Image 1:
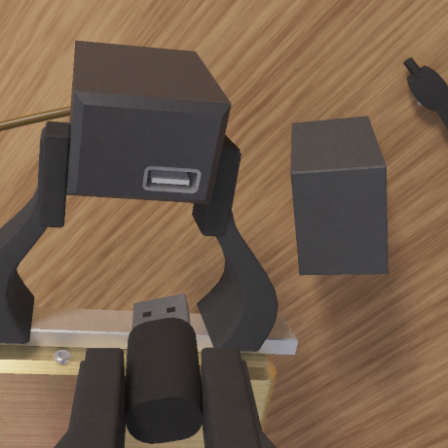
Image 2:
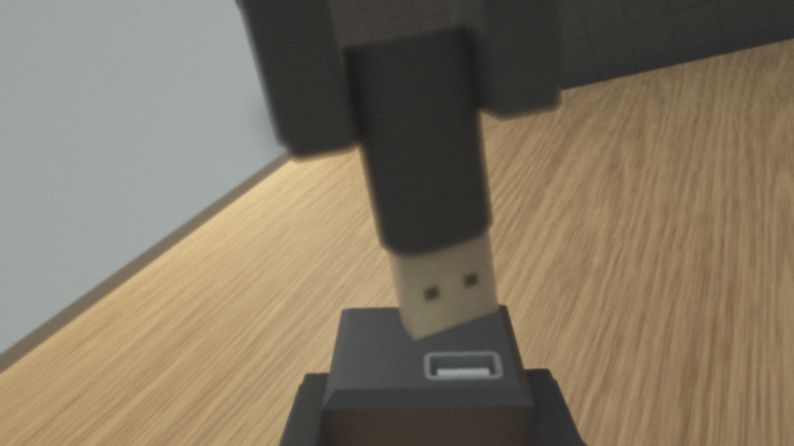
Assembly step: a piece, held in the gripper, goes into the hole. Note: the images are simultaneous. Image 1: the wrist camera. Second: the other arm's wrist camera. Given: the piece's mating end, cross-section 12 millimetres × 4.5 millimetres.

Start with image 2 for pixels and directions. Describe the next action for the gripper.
Swing the piece's rear end 8.1 degrees right and 5.7 degrees toward the camera, pivoting on its tip. Turn it 20.9 degrees clockwise, as seen from its rear end. Move the piece 1.9 mm right and 18.6 mm away from the camera. Then push it straight in.

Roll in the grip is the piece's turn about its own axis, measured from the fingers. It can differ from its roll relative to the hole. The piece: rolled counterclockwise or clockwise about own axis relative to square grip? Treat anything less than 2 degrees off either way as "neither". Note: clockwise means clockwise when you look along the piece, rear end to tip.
counterclockwise

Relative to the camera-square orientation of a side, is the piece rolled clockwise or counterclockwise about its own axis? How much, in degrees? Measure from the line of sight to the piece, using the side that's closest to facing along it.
19.2 degrees counterclockwise

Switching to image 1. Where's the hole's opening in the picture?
(171,179)

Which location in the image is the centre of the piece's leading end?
(161,306)

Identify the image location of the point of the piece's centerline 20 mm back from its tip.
(162,363)

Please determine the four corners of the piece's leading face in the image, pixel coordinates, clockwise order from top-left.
(133,302), (185,292), (189,309), (137,319)

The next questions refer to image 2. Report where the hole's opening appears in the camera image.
(462,365)

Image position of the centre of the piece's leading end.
(450,317)

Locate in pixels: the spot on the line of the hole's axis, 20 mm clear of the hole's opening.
(464,278)

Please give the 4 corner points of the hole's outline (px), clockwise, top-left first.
(429,356), (494,354), (498,374), (429,376)

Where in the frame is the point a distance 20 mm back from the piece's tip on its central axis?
(426,171)

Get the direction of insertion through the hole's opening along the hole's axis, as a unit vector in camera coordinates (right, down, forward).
[0.05, 0.88, 0.48]

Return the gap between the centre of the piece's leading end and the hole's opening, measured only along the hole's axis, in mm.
27.0

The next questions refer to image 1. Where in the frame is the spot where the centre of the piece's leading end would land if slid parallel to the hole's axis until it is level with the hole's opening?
(148,239)

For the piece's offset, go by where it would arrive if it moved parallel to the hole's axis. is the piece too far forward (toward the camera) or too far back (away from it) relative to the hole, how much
too far back, 16.1 mm

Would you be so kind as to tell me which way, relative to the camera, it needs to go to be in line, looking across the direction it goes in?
Toward the camera

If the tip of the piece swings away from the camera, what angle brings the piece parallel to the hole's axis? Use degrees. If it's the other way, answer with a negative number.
-8.6

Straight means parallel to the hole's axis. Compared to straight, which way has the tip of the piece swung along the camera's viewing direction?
Away from the camera
